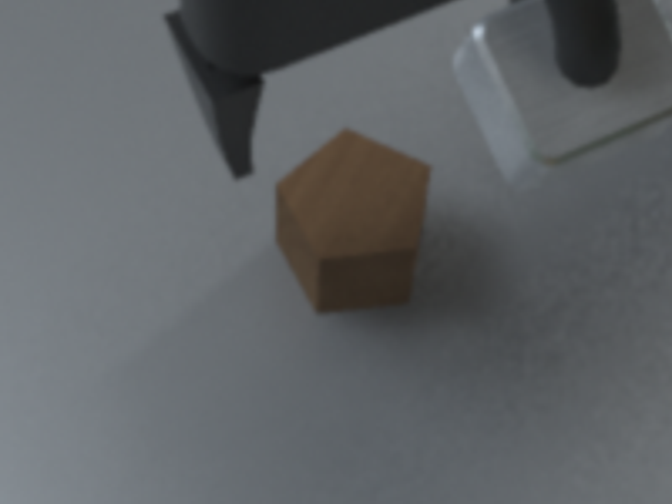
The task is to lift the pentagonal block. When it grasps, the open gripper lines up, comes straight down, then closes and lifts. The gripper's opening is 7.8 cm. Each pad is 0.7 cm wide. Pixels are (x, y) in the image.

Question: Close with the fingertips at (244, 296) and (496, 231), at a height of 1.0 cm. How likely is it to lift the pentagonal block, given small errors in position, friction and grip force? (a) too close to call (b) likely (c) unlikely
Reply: b
